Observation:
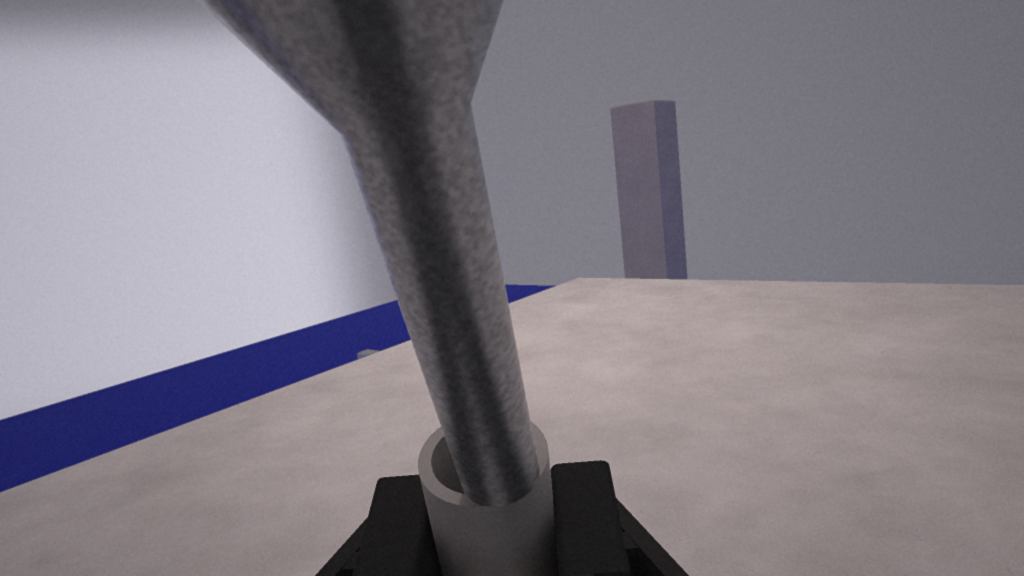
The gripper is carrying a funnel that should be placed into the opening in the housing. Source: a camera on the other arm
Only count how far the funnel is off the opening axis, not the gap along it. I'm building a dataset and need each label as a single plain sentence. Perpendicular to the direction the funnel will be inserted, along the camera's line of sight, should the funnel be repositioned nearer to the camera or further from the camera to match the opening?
It should be repositioned further from the camera.
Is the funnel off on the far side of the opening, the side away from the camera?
No
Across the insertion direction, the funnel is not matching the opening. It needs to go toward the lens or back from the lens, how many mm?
Back from the lens, 4.8 mm.
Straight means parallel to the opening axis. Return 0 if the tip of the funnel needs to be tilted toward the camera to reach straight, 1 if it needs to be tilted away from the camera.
1
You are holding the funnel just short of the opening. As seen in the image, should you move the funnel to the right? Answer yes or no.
No
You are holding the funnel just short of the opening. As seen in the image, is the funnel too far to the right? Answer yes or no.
Yes
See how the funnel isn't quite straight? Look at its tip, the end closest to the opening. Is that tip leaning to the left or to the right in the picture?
Right
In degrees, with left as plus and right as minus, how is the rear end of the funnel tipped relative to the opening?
+5°
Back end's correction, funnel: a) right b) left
a
